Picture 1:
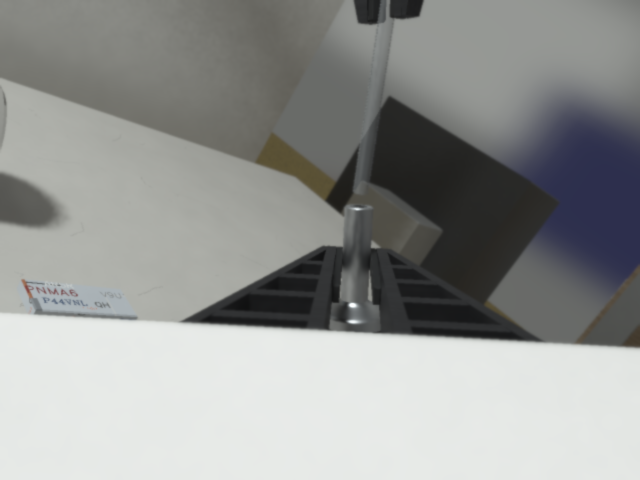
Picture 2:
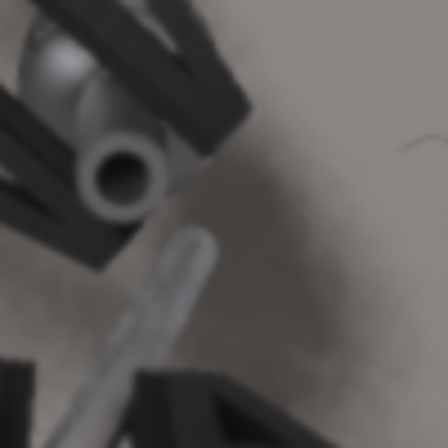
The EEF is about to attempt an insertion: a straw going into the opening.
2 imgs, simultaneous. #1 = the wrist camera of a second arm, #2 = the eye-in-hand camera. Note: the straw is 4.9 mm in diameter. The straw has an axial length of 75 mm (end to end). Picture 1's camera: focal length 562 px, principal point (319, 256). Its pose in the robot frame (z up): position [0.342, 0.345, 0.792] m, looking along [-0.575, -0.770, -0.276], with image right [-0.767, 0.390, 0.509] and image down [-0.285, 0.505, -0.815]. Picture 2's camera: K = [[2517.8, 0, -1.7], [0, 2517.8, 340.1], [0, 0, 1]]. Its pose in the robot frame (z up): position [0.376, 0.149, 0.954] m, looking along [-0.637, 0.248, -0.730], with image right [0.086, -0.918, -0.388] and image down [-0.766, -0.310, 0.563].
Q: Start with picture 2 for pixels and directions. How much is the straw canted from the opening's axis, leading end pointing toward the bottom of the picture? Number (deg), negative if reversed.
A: +1
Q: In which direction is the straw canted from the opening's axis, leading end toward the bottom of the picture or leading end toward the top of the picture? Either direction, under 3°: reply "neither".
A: neither
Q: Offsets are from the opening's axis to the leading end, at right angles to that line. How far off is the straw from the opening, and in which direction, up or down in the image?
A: 6.4 mm down
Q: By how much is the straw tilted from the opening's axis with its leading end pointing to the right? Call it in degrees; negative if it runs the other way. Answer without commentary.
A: +9
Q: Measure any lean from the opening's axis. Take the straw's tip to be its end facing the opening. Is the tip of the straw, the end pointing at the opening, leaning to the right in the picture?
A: Yes
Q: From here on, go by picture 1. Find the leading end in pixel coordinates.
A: (360, 192)
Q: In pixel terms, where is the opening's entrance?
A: (359, 206)
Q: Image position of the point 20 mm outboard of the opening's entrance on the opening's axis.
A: (362, 142)
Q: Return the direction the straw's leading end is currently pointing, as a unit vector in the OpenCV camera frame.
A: [-0.12, 0.92, 0.37]
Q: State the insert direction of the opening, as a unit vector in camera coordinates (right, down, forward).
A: [-0.04, 0.97, 0.24]
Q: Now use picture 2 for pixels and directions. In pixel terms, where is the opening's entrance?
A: (123, 178)
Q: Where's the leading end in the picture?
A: (192, 251)
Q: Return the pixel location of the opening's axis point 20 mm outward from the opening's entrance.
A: (125, 228)
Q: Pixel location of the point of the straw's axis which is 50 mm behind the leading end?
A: (110, 397)
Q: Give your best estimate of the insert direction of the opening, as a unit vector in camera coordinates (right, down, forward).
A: [0.04, -0.29, 0.96]
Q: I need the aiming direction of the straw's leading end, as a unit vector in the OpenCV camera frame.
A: [0.20, -0.26, 0.94]
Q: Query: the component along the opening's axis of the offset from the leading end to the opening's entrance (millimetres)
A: 3.2 mm
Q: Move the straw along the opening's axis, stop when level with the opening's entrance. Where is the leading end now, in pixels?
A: (191, 243)
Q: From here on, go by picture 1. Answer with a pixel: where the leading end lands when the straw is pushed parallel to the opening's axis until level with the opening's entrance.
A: (359, 202)
